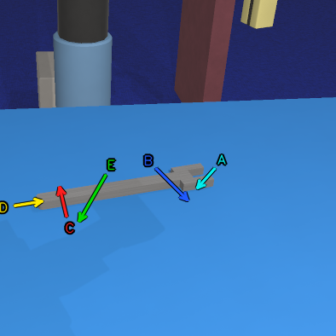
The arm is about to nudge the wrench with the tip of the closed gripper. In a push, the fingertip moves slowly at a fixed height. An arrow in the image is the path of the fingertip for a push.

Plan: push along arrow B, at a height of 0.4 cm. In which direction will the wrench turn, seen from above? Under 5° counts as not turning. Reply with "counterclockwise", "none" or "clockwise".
clockwise
